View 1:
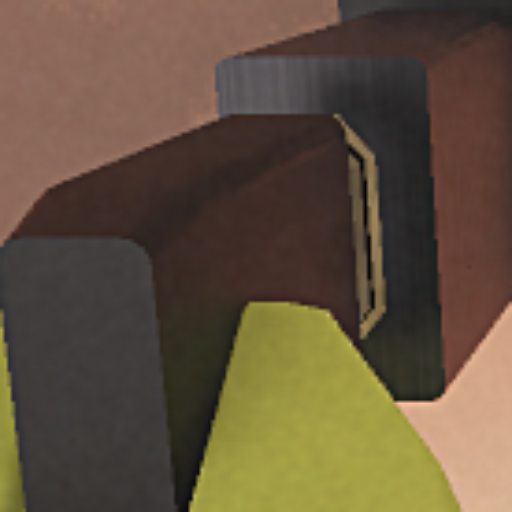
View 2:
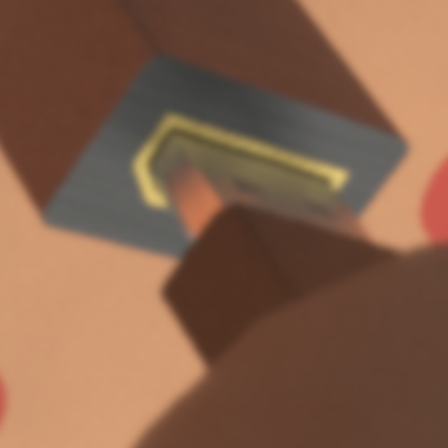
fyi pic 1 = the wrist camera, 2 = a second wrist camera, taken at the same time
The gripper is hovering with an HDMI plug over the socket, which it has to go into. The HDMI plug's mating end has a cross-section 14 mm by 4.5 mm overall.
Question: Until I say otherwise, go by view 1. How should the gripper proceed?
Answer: It's lined up and straight, so guide it straight in.

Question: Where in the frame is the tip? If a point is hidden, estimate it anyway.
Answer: (332, 236)

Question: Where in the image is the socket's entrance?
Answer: (332, 234)

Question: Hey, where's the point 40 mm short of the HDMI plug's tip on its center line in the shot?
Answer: (101, 405)

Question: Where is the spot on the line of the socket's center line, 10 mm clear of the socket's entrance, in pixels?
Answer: (290, 265)

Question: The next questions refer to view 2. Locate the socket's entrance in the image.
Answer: (235, 182)

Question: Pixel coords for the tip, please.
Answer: (235, 183)

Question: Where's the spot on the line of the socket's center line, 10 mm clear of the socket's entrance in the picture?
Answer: (303, 282)

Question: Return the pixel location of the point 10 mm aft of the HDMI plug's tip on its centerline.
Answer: (303, 283)

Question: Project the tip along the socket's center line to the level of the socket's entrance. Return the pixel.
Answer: (234, 181)

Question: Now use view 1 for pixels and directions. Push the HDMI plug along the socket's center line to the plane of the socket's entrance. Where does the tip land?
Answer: (332, 235)
